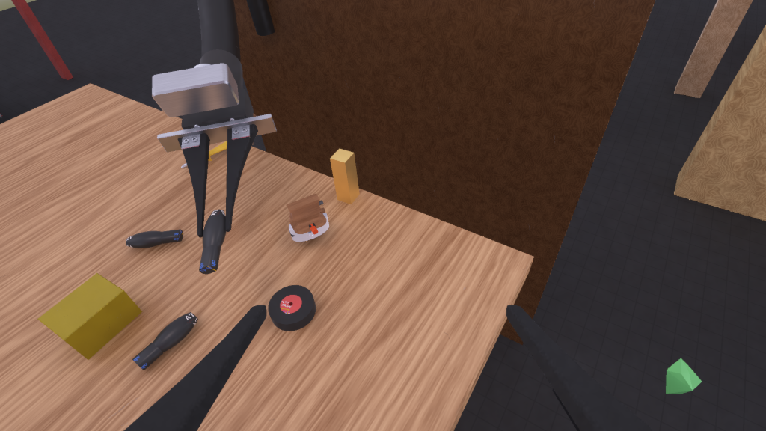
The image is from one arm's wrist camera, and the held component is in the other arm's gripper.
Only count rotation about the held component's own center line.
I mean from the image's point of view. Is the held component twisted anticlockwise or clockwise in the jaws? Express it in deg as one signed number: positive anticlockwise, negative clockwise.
24

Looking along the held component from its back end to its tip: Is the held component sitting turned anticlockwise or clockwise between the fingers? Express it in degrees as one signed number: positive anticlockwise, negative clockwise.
-24

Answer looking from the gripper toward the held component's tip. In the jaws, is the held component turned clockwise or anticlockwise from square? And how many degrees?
24° clockwise
